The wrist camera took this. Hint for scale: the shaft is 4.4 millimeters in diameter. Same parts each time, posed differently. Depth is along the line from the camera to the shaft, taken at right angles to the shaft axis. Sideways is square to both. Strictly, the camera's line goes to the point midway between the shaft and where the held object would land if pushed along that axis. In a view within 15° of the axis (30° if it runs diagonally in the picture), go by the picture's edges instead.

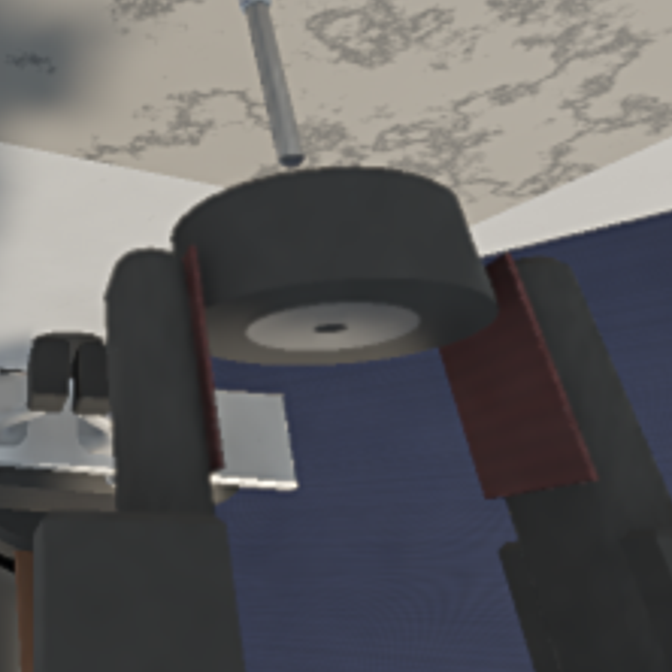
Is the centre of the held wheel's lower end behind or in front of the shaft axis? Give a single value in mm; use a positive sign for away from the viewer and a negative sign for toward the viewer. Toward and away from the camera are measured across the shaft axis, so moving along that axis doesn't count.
0.0

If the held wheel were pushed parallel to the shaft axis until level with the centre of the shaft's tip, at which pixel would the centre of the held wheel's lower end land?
[292, 163]

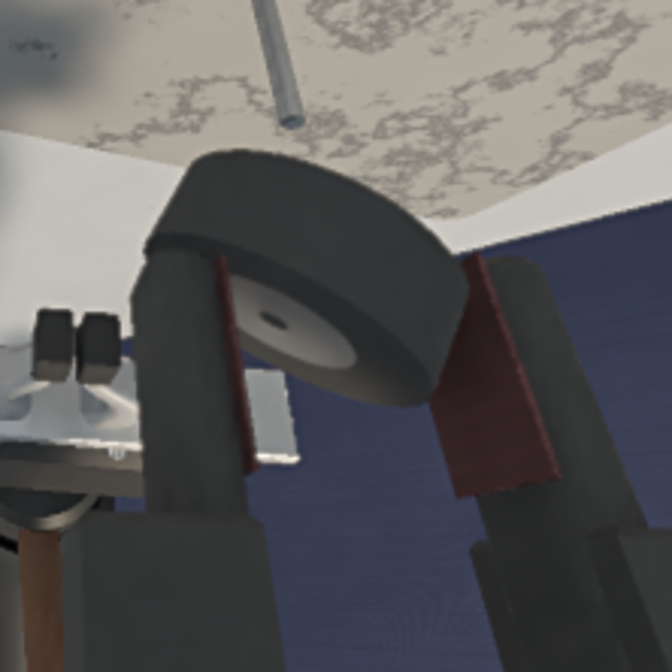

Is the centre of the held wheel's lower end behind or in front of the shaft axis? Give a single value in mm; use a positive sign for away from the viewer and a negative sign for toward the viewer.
0.7

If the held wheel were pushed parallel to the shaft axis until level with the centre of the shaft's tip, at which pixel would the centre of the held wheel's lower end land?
[288, 127]

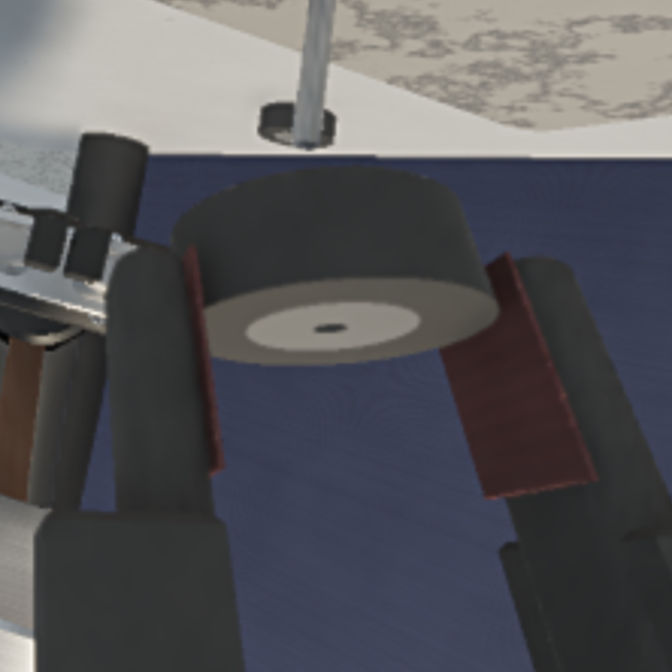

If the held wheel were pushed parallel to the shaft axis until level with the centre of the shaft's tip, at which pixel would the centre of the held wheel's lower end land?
[315, 150]

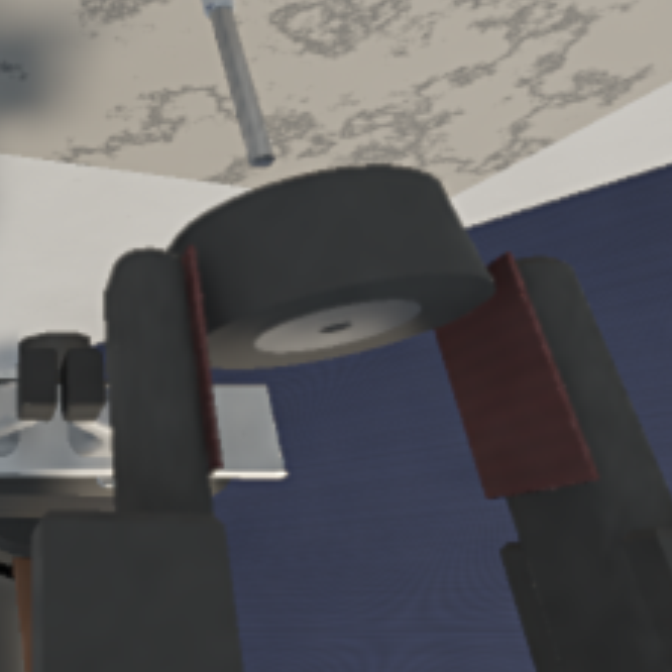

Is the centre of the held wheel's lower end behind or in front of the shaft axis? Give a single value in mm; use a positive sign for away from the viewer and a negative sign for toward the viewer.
-1.7

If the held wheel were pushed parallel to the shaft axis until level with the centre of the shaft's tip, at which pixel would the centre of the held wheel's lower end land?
[276, 157]

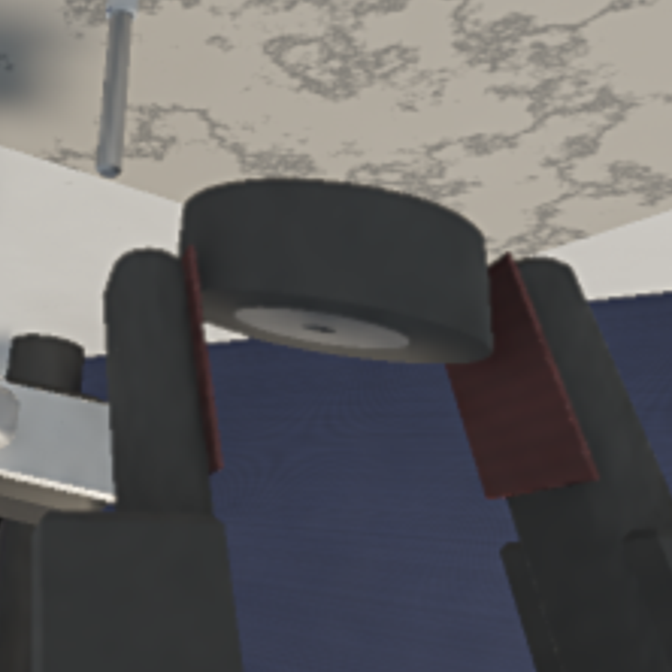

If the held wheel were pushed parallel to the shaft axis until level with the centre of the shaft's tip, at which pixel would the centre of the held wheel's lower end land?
[319, 201]

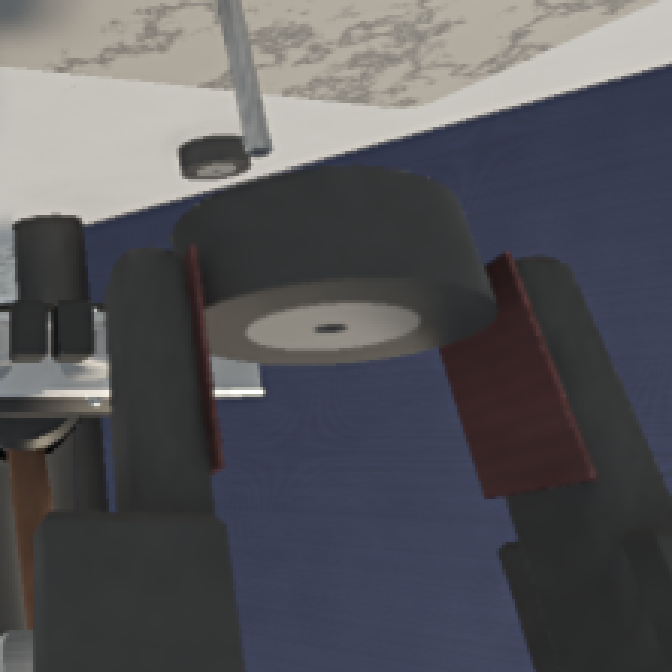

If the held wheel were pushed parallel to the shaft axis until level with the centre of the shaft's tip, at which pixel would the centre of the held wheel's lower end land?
[290, 152]

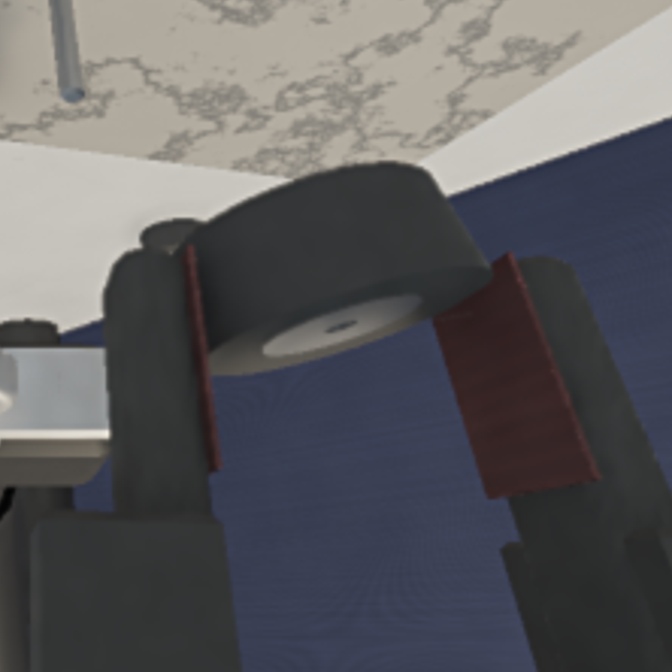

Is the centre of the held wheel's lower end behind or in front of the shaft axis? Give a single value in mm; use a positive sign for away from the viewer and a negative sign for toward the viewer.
14.7

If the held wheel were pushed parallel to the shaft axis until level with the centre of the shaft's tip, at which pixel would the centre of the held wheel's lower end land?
[256, 107]

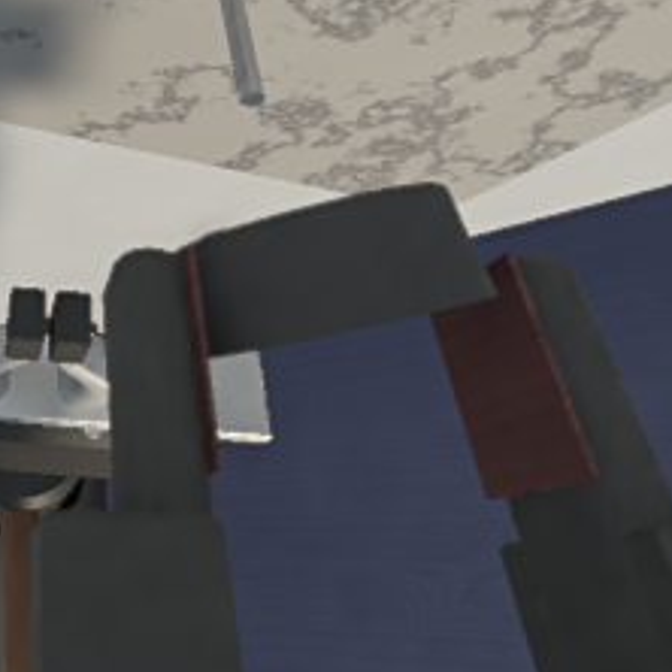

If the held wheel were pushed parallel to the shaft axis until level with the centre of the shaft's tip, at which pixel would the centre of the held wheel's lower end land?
[270, 102]
